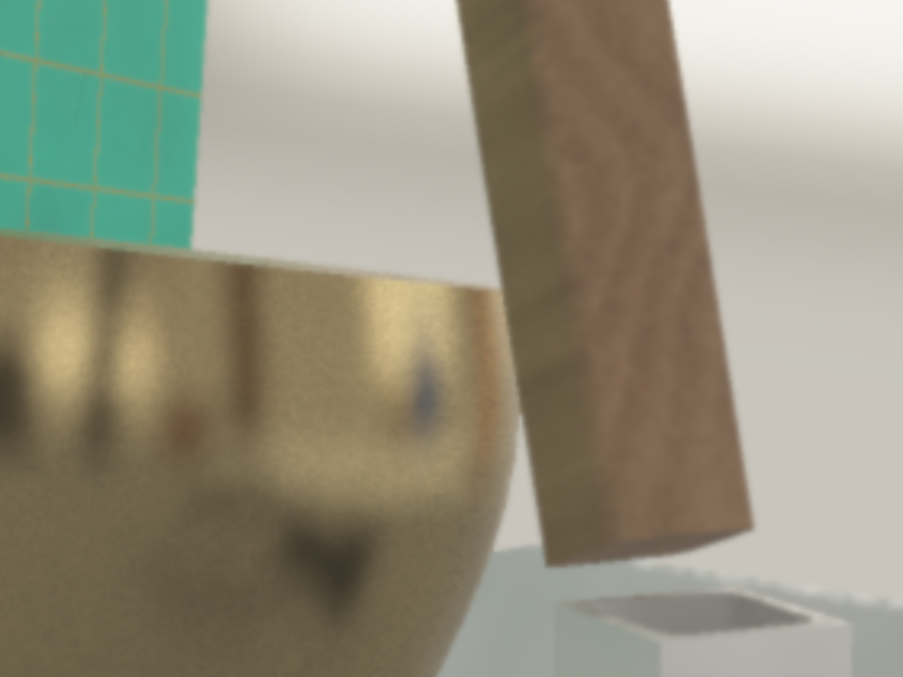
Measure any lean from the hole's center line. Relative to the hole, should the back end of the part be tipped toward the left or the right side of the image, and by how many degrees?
Toward the right side, 10 degrees
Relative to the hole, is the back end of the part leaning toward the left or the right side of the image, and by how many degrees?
Toward the left side, 10 degrees
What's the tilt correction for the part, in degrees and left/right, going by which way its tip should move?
10° left
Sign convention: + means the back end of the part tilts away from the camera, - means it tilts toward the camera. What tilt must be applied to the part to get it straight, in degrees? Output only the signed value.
-15
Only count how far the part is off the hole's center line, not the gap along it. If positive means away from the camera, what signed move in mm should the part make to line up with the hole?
-5.8 mm
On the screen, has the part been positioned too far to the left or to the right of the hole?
It has been positioned too far to the left.
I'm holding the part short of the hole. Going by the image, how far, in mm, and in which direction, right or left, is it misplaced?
5.9 mm, left
